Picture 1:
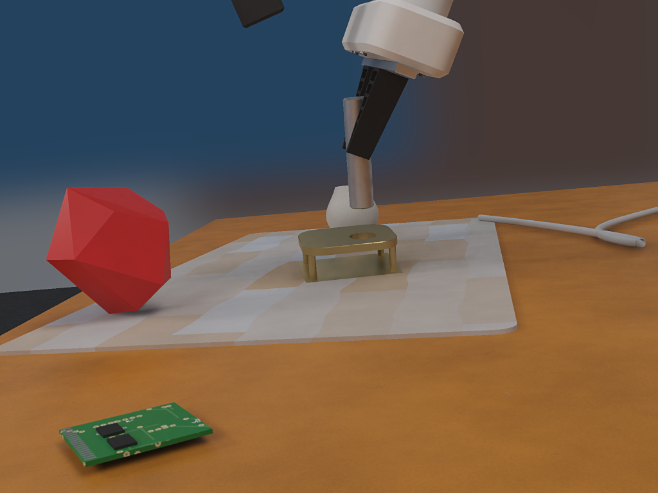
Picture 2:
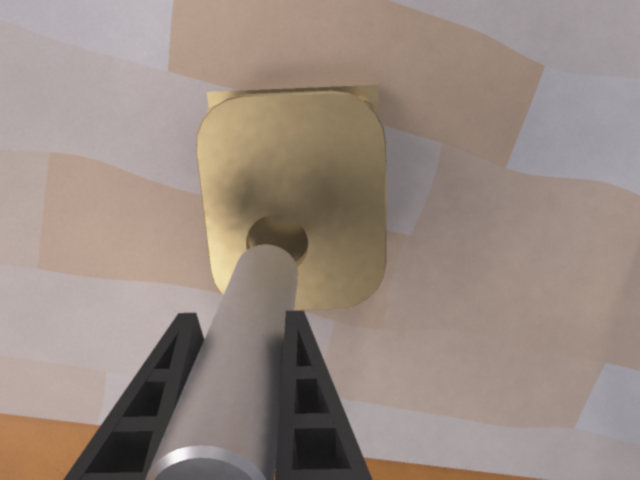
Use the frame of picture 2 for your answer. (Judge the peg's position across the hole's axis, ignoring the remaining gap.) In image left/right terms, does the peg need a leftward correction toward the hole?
No
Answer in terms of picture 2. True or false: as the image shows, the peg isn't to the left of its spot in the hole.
False
